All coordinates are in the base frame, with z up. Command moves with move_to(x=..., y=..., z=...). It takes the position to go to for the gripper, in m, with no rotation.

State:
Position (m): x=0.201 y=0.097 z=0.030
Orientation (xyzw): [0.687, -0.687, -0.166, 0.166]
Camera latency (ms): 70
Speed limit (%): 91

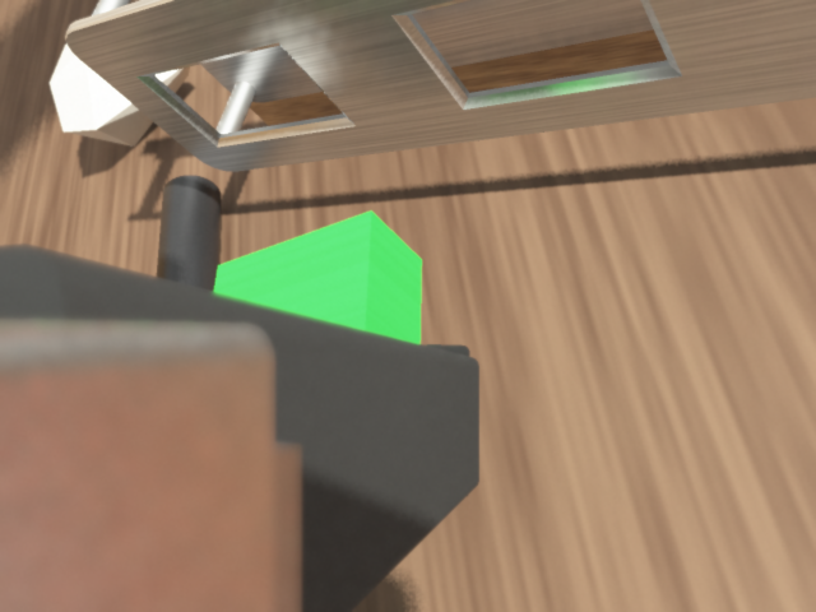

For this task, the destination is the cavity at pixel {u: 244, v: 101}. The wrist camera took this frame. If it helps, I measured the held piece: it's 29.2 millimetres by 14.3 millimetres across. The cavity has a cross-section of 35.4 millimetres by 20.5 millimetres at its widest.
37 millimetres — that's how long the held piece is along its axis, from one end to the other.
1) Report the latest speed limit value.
91%
